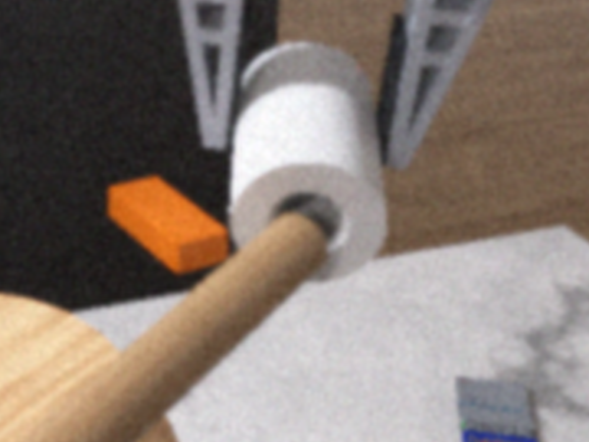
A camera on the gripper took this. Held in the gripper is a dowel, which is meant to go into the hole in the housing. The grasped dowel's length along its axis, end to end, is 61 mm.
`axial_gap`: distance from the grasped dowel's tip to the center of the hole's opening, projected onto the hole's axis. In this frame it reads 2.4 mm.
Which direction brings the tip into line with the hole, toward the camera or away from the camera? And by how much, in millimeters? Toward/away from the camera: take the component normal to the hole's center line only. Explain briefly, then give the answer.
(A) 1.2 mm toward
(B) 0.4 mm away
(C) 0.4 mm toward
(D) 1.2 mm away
Tip at (300, 242), hole at (307, 224)
Gap along the axis ≈ 2.4 mm
Pushed straight in, it lands at (299, 231)
Its miss has a component of 7.2 px away from the camera
Scale that way ≈ 6.0 px/mm
Offset = 7.2 / 6.0 = 1.2 mm
=> A
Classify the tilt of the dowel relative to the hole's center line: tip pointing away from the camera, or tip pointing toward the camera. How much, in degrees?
Away, 5°
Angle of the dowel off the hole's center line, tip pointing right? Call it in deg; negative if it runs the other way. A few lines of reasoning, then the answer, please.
Tip at (300, 242)
30 mm back along its center line: (163, 365)
If it were straight, that would be at (302, 413)
The difference has a component of 140.2 px left
At about 8.93 px/mm, that's 140.2 / 8.93 = 15.7 mm
Its rear end leans asin(15.7 / 30) = 32° that way, so its tip points right
=> 32
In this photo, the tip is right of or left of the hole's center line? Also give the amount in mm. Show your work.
Tip at (300, 242), hole at (307, 224)
Gap along the axis ≈ 2.4 mm
Pushed straight in, it lands at (299, 231)
Its miss has a component of 8.0 px left
Scale that way ≈ 7.69 px/mm
Offset = 8.0 / 7.69 = 1.0 mm
=> Left, 1.0 mm
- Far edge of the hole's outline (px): (308, 250)
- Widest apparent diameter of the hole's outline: 67 px
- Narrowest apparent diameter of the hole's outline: 52 px
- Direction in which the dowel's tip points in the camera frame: [0.66, -0.37, 0.65]
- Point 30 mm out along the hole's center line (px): (311, 390)
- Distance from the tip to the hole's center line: 1.6 mm
